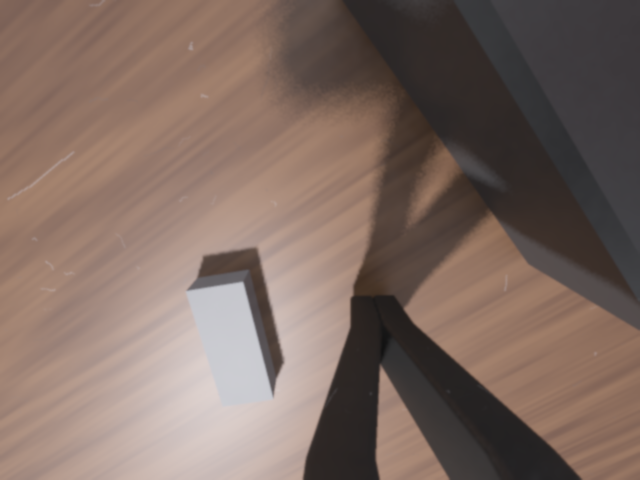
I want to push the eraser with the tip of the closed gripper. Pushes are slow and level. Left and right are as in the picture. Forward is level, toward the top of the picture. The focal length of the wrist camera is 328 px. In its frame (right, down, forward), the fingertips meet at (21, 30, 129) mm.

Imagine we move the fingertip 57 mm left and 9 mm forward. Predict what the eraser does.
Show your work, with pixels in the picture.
The push goes from (372, 316) to (225, 296).
In the picture, it goes mostly left.
The center of mass is at (235, 339).
The push's line passes above the center of mass.
Pushing left, above the center of mass, turns it counterclockwise.
Answer: It slides, and turns counterclockwise by about 35° (seen from above).

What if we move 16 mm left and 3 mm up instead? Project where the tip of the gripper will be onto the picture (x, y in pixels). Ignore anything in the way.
(330, 320)

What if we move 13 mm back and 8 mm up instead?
(372, 355)
